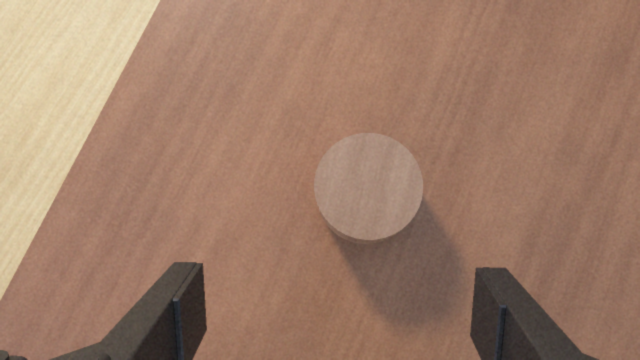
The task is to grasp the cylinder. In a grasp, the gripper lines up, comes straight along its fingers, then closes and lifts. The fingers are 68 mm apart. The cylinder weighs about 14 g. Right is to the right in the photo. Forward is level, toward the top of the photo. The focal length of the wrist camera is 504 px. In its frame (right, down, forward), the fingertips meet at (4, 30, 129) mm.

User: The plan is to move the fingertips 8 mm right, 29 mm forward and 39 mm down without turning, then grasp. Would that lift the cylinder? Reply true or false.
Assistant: false

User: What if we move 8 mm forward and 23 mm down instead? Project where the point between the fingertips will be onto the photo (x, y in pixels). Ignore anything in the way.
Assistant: (337, 270)

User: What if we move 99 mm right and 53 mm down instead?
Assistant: (620, 293)

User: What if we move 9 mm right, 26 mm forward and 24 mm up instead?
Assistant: (378, 180)
